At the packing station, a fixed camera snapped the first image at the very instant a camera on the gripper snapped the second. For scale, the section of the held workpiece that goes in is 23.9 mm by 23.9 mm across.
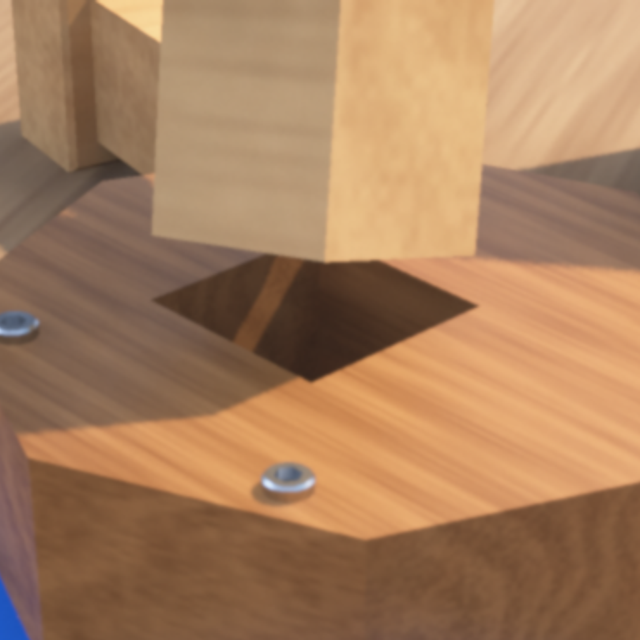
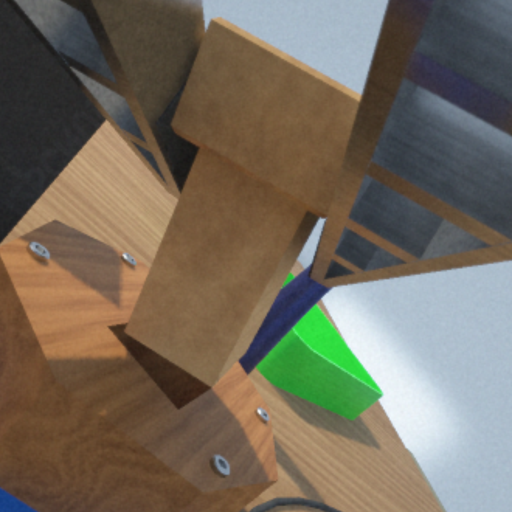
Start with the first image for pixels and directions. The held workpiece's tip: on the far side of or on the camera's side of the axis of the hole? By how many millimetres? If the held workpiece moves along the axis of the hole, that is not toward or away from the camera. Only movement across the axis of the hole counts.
1 mm to the camera's side

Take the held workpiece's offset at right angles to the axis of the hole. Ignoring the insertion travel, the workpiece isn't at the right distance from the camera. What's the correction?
Move it farther from the camera.

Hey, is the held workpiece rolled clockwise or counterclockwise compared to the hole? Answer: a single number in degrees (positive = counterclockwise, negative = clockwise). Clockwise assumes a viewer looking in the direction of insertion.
+4

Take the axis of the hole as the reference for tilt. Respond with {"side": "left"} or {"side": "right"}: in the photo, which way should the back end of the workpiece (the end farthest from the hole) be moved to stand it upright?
{"side": "left"}

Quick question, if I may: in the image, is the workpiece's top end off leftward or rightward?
It is off 3° rightward.

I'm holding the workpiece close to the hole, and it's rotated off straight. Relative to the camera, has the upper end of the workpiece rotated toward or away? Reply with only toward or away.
away

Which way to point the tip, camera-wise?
Away from the camera.
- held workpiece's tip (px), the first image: [314, 245]
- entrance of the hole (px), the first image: [315, 303]
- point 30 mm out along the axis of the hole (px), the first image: [316, 32]
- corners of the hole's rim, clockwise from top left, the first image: [150, 300], [319, 232], [480, 306], [311, 383]
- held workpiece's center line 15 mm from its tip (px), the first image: [323, 99]
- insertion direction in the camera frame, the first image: [-0.03, 0.84, 0.54]
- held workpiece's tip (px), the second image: [189, 342]
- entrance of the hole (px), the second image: [165, 359]
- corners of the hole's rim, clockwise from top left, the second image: [106, 326], [154, 318], [213, 386], [178, 410]
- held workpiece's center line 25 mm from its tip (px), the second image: [232, 255]
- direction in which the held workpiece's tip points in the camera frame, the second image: [-0.45, 0.79, 0.41]
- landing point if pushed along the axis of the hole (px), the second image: [169, 362]
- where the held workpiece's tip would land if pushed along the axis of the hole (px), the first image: [314, 309]
